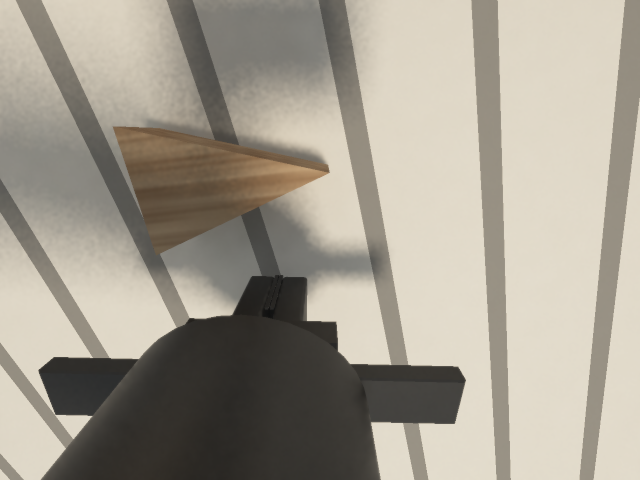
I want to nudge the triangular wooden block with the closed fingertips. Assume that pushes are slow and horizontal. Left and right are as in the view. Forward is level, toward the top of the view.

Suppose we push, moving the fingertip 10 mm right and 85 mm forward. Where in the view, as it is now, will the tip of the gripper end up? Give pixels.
[297, 90]

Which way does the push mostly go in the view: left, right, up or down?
up

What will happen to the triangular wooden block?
It slides, and turns counterclockwise by about 45° (seen from above).

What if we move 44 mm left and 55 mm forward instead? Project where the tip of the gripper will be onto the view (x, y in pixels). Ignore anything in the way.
[162, 175]

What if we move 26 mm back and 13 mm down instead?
[285, 326]
